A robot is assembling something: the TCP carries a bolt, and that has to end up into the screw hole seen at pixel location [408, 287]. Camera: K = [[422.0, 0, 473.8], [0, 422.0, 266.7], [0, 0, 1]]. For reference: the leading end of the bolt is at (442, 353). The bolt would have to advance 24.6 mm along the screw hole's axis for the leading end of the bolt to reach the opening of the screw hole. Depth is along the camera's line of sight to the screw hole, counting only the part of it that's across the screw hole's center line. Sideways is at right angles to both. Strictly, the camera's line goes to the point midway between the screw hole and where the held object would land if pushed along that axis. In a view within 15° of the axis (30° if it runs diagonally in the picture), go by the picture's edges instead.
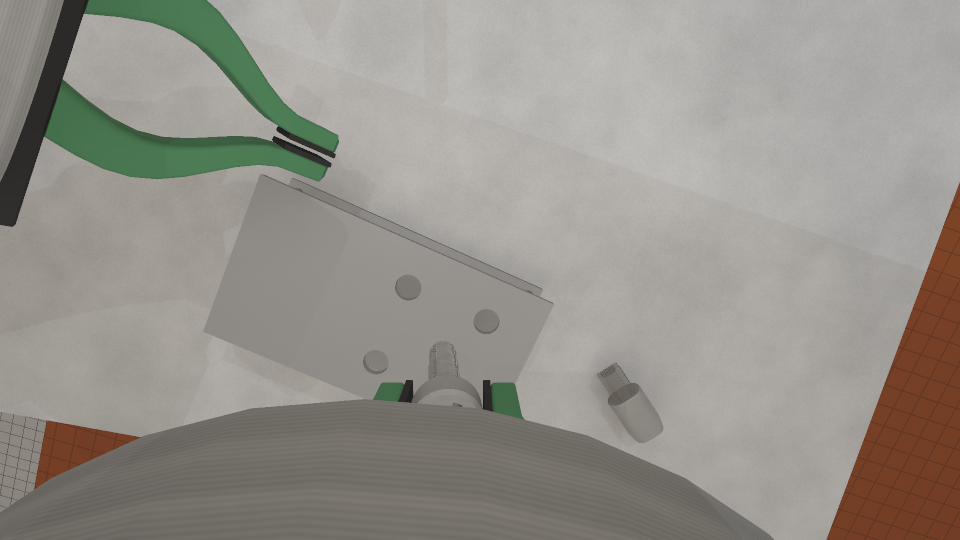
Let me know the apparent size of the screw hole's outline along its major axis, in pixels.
26

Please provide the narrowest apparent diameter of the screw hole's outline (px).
25

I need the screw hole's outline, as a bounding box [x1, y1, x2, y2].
[395, 274, 421, 300]

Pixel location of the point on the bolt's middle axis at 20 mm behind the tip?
(444, 375)

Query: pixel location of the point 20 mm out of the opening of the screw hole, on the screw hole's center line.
(399, 298)

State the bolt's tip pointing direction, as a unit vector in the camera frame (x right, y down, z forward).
[-0.10, -0.15, 0.98]

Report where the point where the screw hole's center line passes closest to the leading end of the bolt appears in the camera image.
(397, 301)

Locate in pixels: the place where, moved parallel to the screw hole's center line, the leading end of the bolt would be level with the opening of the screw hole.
(446, 332)

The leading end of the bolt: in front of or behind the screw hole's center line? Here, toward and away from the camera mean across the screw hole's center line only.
Behind

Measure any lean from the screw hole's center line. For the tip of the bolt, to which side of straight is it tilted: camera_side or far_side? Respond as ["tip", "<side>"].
["tip", "far_side"]

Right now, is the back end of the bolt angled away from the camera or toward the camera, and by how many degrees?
Toward the camera, 2 degrees

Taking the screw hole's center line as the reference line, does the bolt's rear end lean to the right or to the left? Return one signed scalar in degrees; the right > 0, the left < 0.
5

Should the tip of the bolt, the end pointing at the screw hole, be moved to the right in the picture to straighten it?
Yes
